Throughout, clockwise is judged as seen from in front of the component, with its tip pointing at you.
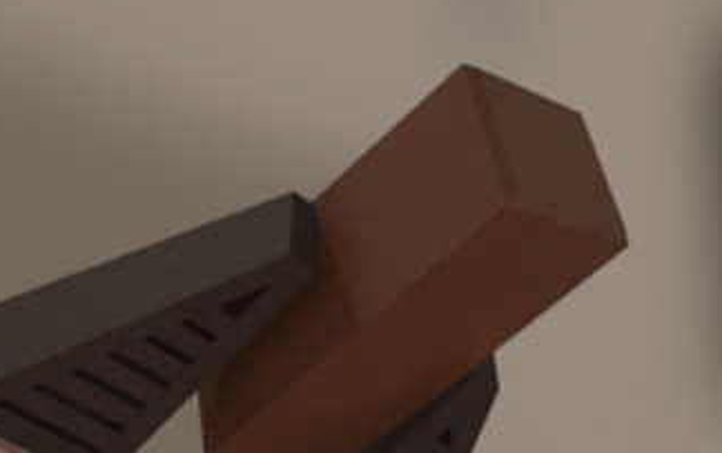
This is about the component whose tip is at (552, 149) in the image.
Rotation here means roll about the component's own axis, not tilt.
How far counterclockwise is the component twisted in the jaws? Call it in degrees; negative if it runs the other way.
20
